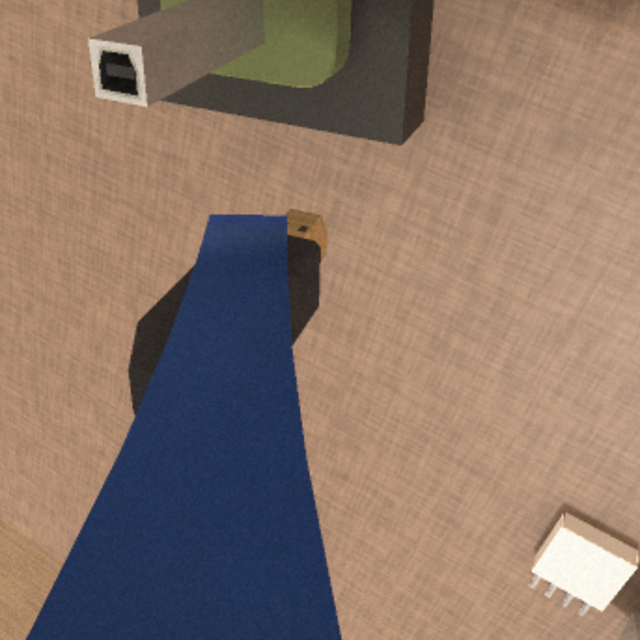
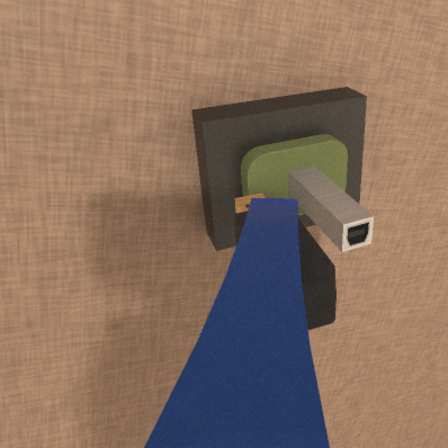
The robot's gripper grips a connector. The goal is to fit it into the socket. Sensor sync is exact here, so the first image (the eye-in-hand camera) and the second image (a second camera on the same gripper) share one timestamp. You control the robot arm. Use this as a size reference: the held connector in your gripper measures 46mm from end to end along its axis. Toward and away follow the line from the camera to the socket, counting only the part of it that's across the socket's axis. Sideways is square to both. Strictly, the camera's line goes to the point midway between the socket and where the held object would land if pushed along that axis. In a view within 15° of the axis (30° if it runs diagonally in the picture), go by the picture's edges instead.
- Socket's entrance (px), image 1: (117, 72)
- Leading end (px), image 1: (305, 229)
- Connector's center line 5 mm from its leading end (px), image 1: (294, 243)
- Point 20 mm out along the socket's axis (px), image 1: (39, 109)
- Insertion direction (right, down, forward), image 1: [0.47, -0.42, 0.78]
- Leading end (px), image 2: (249, 206)
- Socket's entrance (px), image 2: (357, 234)
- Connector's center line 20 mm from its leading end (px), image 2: (272, 244)
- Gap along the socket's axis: 2 mm
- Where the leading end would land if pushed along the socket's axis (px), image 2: (247, 203)
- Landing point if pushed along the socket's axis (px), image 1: (310, 225)

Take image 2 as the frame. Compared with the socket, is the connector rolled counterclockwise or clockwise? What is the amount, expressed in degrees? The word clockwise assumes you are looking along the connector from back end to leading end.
1° clockwise

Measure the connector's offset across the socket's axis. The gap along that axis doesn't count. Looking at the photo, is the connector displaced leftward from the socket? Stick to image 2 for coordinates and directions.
Yes

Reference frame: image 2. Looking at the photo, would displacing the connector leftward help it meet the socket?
No

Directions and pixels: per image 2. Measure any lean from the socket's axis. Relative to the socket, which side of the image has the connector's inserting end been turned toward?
Right

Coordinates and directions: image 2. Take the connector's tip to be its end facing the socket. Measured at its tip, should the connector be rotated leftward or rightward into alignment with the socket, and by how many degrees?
Leftward, 3°

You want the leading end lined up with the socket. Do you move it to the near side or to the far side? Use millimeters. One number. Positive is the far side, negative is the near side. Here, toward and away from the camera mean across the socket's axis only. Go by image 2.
40
